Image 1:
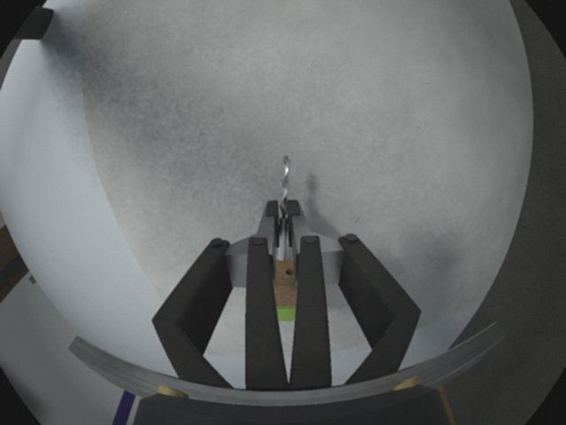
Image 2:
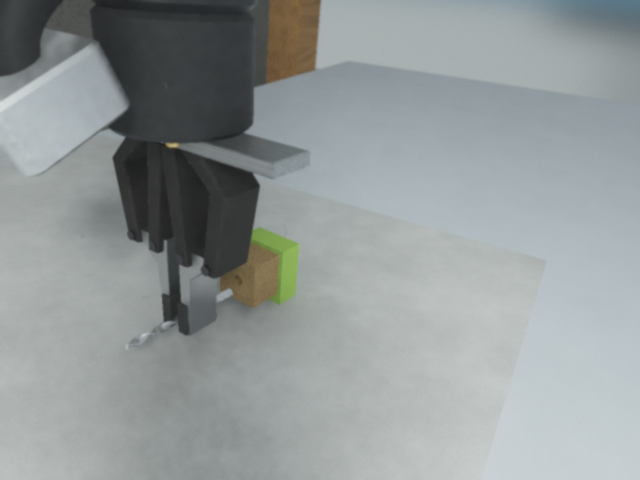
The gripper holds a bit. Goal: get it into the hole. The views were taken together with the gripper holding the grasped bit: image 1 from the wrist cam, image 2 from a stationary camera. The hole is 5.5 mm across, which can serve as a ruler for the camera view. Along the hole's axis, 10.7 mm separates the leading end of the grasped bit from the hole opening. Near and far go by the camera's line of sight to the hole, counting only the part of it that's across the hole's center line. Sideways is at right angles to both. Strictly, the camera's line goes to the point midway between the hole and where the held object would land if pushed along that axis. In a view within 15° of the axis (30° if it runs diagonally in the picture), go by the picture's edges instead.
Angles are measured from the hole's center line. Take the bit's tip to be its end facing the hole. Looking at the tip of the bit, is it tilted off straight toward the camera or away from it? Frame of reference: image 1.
Toward

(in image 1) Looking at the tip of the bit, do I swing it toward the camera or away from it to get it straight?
Away

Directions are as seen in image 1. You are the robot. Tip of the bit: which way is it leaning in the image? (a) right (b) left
b
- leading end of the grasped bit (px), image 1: (281, 258)
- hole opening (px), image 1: (289, 272)
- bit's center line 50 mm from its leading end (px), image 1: (285, 175)
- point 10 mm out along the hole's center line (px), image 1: (289, 259)
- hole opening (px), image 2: (238, 280)
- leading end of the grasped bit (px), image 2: (230, 291)
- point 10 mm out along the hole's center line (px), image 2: (224, 287)
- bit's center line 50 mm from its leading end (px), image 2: (146, 336)
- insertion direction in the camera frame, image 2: [0.59, -0.33, 0.74]
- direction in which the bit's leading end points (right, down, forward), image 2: [0.65, -0.34, 0.68]
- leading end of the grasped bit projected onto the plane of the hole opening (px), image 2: (244, 283)
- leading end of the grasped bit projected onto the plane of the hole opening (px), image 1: (282, 272)

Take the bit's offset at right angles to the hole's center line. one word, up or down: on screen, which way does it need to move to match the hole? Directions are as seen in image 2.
up

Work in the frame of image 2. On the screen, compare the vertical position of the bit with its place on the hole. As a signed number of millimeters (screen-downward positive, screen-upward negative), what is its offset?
+3 mm
